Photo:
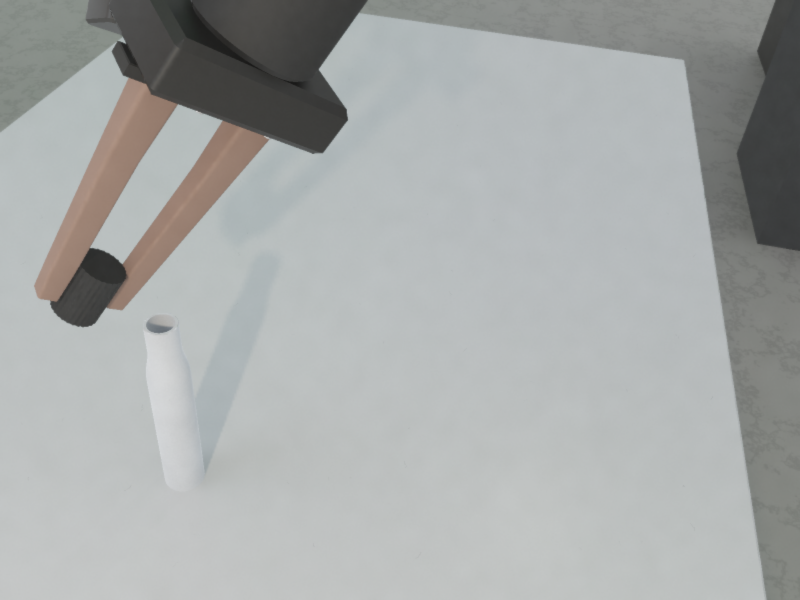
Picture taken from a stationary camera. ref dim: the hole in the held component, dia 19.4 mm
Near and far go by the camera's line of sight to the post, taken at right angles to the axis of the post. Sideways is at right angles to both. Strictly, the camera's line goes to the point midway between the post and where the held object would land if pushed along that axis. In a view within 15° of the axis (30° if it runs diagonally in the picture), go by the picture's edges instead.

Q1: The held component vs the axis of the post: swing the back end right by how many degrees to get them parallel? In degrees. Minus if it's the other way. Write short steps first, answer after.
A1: Lower end at [74, 308]
20 mm back along its center line: [93, 280]
If it were straight, that would be at [66, 276]
The difference has a component of 25.4 px right
At about 2.27 px/mm, that's 25.4 / 2.27 = 11.2 mm
Its back end leans asin(11.2 / 20) = 34° that way, so its lower end points left
Final answer: -34

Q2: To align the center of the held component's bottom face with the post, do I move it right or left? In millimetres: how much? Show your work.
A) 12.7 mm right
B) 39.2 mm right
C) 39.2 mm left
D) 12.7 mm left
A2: Lower end at [74, 308], post at [160, 323]
Gap along the axis ≈ 28.2 mm
Pushed straight on, it lands at [84, 351]
Its miss has a component of 80.0 px left
Scale that way ≈ 2.04 px/mm
Offset = 80.0 / 2.04 = 39.2 mm
Final answer: B

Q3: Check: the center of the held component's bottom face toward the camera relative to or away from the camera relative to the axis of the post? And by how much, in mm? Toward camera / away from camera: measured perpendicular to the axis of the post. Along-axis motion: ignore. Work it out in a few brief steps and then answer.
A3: Lower end at [74, 308], post at [160, 323]
Gap along the axis ≈ 28.2 mm
Pushed straight on, it lands at [84, 351]
Its miss has a component of 12.7 px toward the camera
Scale that way ≈ 1.27 px/mm
Offset = 12.7 / 1.27 = 10.0 mm
Final answer: Toward, 10.0 mm
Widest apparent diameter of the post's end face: 36 px
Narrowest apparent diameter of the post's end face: 23 px
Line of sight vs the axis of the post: 49 deg
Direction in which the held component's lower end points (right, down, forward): [-0.61, 0.68, 0.41]
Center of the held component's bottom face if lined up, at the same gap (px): [154, 281]
